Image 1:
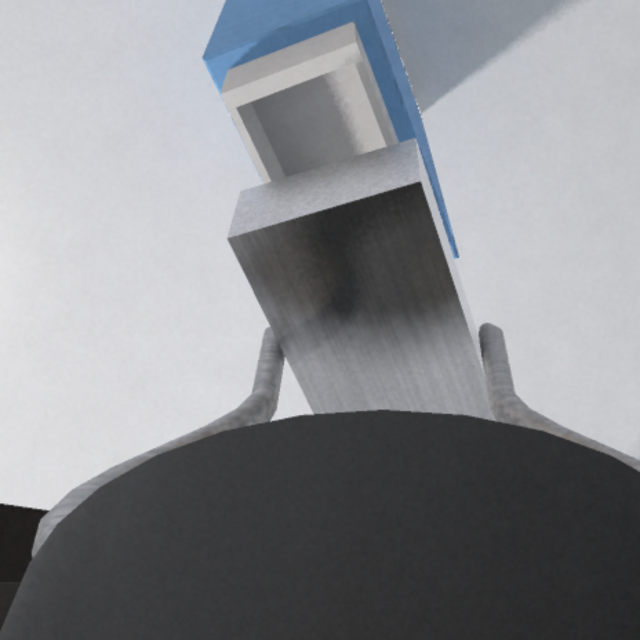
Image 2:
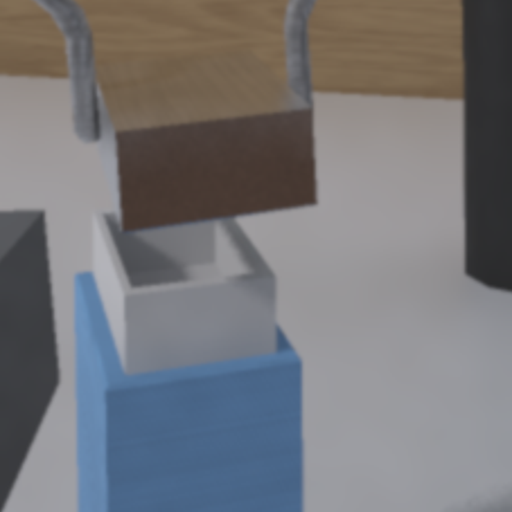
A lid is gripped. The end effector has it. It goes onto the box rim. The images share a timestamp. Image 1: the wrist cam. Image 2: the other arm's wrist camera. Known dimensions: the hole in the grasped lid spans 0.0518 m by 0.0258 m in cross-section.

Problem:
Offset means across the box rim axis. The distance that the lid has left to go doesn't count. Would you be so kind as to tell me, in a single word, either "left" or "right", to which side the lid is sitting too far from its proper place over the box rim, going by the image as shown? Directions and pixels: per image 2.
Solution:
right
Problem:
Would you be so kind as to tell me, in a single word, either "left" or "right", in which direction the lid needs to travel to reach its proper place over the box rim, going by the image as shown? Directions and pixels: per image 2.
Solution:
left
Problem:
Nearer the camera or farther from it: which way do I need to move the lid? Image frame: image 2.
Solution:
Farther from it.
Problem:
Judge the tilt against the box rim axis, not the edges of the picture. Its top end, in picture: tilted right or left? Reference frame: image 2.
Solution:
left
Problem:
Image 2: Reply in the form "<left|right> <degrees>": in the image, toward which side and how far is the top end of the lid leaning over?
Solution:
left 3
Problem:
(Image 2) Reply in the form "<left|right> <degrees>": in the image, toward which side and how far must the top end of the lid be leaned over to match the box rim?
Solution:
right 3
